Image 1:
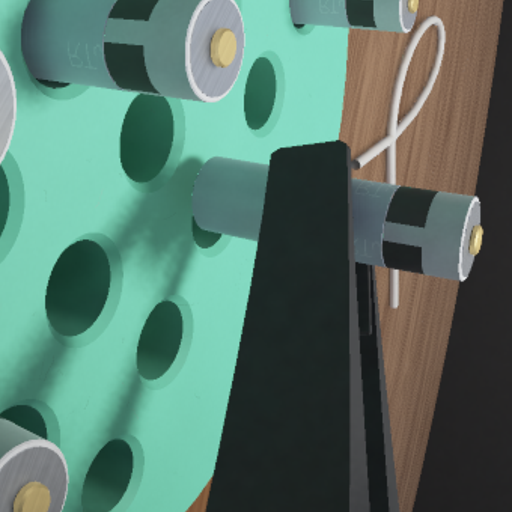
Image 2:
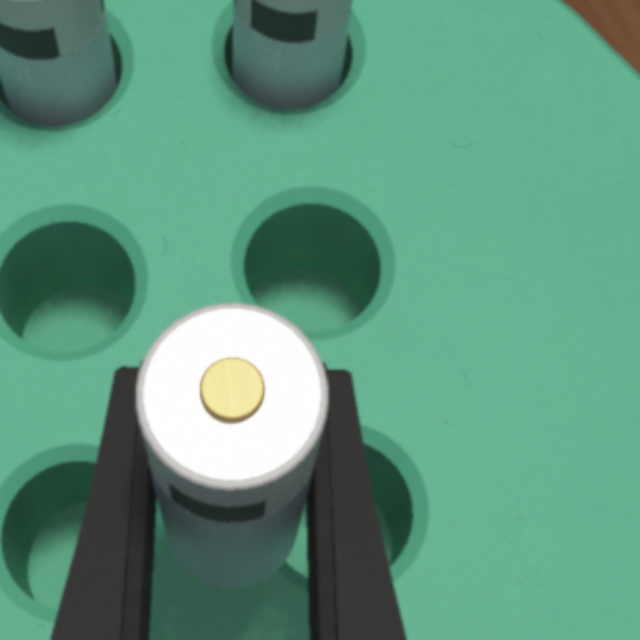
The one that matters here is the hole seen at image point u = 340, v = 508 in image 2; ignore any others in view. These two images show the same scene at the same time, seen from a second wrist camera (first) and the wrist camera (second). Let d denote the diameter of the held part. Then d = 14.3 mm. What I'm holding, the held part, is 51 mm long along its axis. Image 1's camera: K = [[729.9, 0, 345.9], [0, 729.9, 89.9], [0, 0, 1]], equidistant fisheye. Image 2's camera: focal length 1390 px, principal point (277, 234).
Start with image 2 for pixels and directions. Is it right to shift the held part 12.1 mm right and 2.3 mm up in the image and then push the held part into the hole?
Yes. It's already straight, so go ahead.
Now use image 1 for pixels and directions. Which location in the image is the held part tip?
(210, 192)
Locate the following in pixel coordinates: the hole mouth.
(218, 211)
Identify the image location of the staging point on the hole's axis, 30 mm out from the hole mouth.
(353, 238)
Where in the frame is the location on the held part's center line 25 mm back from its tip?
(332, 216)
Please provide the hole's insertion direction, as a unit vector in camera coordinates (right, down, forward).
[-0.93, -0.11, 0.36]
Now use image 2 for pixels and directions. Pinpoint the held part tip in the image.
(231, 521)
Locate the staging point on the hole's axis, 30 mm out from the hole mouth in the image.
(365, 443)
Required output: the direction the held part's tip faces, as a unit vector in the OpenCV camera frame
[-0.03, 0.38, 0.92]
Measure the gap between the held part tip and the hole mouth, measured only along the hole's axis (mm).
4.4
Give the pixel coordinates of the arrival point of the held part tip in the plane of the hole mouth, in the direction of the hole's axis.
(231, 528)
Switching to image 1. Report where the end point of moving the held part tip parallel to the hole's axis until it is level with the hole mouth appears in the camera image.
(191, 189)
